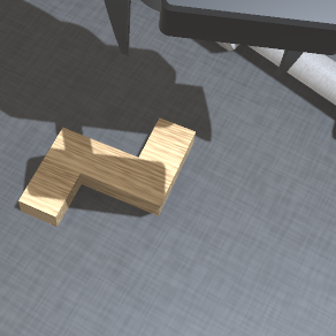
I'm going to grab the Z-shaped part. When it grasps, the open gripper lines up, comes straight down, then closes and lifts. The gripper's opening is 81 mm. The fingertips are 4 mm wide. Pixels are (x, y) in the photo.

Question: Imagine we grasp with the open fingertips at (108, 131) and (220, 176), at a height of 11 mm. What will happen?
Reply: It's held firmly, and lifts cleanly.
